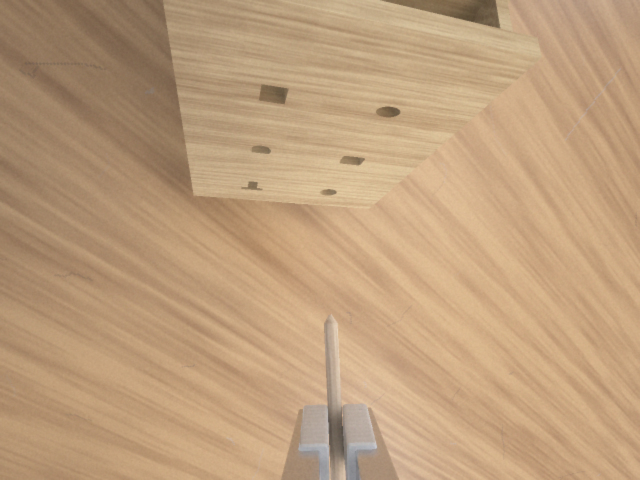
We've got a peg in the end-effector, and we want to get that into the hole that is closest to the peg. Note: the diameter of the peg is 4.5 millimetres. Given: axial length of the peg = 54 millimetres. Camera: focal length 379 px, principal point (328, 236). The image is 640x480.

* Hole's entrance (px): (328, 192)
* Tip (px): (330, 314)
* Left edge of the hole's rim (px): (320, 192)
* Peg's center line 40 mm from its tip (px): (336, 447)
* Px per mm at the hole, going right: 2.8
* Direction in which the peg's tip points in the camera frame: [-0.05, -0.98, 0.19]
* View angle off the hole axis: 68.2°
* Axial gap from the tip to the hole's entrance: 43.1 mm
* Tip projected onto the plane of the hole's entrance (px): (327, 191)
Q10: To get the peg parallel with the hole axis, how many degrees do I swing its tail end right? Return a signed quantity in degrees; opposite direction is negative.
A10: -1.5
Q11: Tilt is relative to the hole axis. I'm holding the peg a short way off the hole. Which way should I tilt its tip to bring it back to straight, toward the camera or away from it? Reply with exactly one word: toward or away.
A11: away
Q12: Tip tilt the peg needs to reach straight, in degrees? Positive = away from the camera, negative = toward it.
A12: +4.0°
